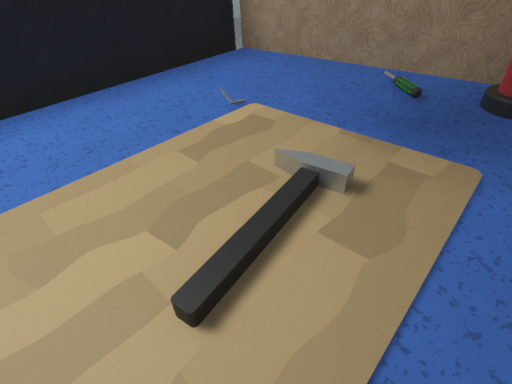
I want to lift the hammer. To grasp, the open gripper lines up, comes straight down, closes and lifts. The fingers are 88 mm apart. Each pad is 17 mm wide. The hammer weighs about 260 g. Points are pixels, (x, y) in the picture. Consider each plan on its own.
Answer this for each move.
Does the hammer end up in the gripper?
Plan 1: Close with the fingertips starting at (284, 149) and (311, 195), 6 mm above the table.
No.
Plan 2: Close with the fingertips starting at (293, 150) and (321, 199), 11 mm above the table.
Yes.
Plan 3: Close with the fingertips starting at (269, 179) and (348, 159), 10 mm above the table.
Yes.
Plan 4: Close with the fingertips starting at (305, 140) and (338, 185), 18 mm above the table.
Yes.
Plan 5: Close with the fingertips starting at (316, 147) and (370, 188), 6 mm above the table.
No.
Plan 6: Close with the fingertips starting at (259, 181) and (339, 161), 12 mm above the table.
Yes.
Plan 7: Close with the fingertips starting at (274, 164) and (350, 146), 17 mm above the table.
Yes.
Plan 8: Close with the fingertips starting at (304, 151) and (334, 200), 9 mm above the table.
Yes.
